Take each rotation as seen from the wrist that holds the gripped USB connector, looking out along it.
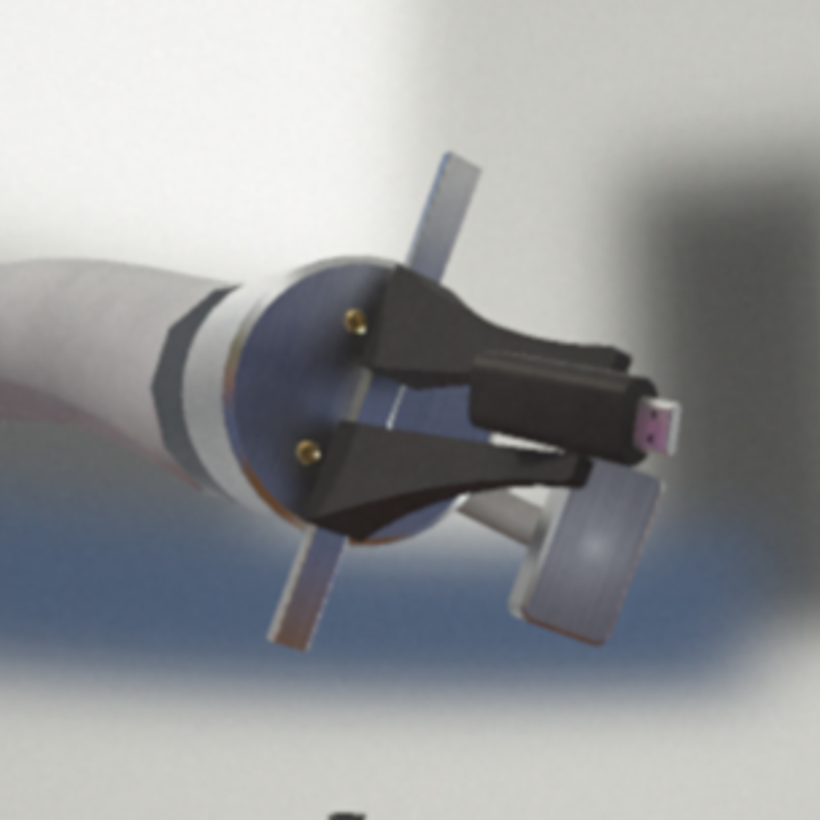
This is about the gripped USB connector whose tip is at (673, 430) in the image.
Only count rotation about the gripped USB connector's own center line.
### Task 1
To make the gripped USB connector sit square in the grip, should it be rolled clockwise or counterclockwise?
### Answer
Counterclockwise

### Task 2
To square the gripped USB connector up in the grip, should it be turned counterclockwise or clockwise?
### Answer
Counterclockwise
